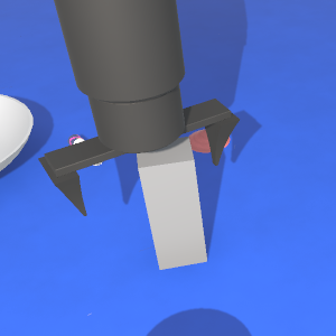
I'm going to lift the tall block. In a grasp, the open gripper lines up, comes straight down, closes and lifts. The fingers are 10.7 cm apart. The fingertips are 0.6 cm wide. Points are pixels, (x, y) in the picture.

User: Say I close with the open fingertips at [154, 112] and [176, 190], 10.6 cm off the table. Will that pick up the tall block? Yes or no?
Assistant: No
